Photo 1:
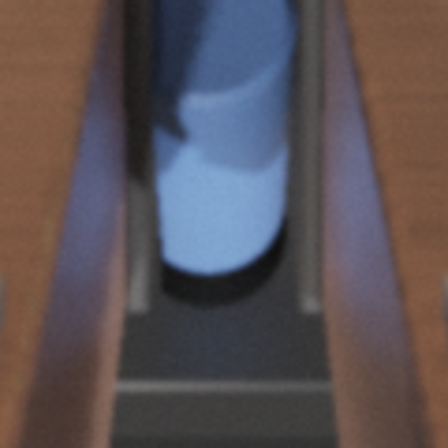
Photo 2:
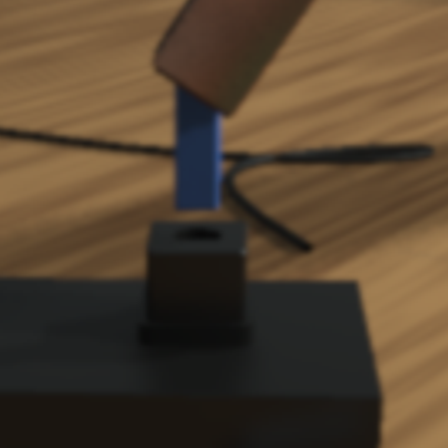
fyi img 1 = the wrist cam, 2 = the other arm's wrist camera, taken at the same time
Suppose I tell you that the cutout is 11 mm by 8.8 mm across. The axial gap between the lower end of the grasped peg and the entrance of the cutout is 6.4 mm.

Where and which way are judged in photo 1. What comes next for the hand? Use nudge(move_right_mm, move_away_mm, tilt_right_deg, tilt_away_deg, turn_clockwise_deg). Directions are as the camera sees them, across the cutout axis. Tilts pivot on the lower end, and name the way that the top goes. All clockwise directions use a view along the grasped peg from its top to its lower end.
nudge(0.0, -0.3, 0, 0, 0)
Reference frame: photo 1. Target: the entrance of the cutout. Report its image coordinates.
[209, 229]
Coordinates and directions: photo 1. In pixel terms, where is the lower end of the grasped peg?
[208, 200]
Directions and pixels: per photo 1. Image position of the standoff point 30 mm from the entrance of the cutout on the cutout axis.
[206, 90]
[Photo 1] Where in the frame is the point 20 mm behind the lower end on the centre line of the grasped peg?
[206, 106]
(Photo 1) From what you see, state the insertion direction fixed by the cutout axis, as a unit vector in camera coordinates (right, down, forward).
[0.00, 0.43, 0.90]
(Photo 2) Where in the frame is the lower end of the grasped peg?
[196, 208]
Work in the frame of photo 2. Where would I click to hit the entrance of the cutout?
[197, 235]
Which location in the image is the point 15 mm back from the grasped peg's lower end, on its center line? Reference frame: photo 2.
[196, 141]
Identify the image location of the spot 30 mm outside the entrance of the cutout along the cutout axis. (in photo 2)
[198, 102]
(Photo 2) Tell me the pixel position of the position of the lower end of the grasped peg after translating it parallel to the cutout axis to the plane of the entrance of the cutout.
[196, 235]
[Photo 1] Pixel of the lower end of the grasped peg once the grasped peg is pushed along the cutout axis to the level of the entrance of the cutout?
[209, 226]
